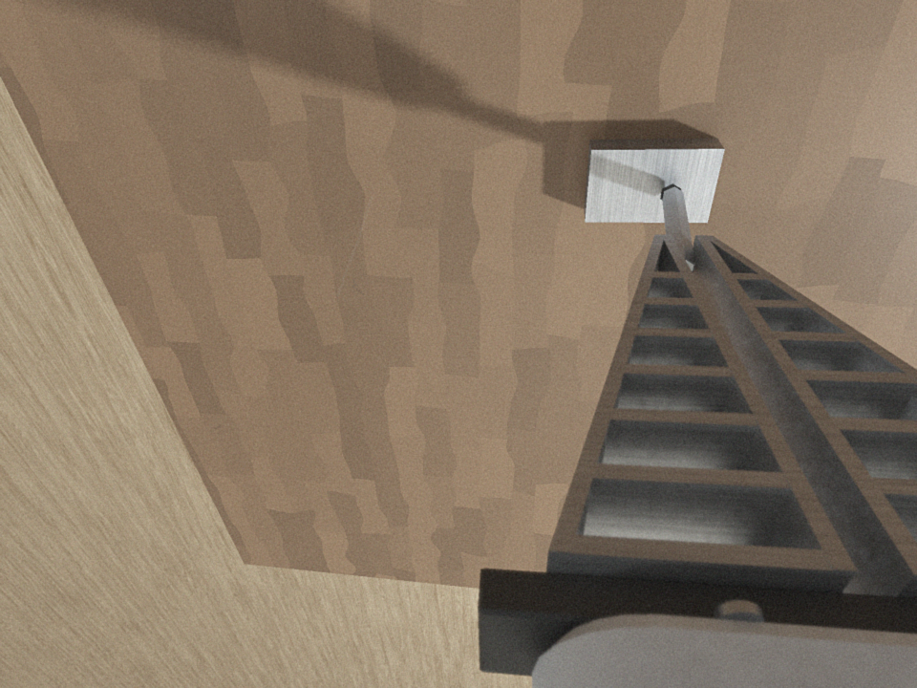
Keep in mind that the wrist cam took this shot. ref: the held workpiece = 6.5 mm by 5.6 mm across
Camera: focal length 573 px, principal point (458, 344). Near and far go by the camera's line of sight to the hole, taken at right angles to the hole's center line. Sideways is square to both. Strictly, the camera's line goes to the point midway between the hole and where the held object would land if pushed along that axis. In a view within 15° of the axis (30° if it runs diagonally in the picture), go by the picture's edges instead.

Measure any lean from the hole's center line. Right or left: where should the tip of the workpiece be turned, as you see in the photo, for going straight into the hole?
left

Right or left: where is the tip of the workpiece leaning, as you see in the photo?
right

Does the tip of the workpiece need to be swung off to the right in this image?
No.
